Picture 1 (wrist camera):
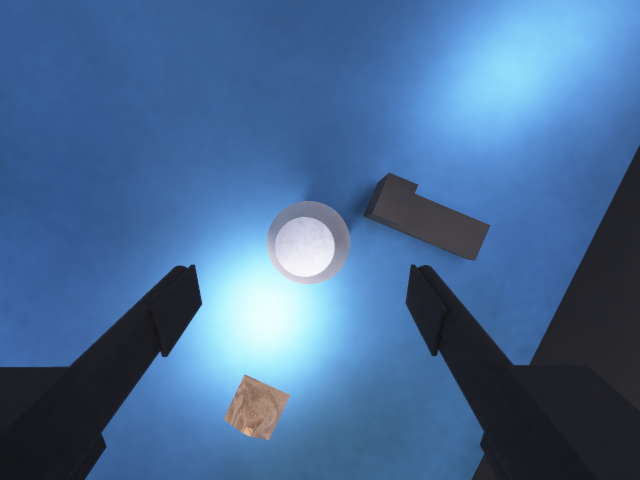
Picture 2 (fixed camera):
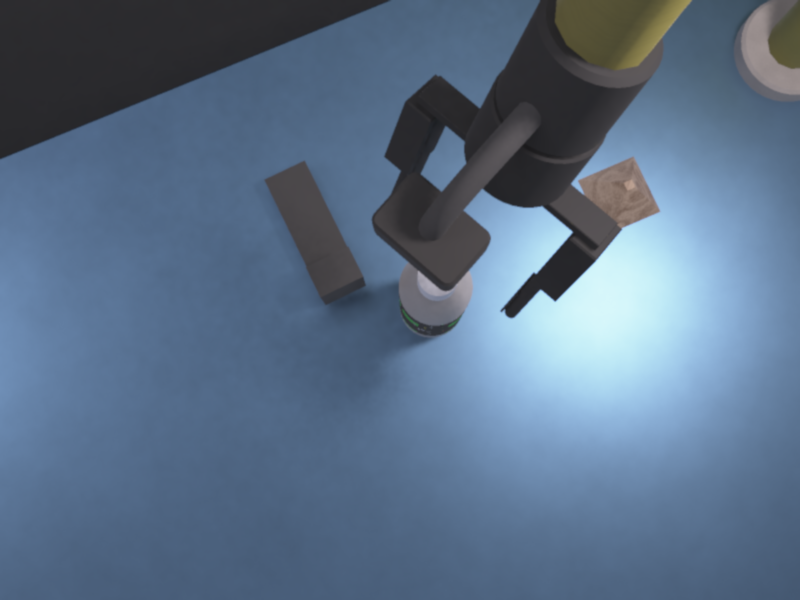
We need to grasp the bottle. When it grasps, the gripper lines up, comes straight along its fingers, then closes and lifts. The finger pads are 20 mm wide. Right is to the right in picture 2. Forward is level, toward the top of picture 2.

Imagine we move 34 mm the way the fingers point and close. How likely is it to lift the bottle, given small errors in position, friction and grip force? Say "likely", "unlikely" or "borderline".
likely
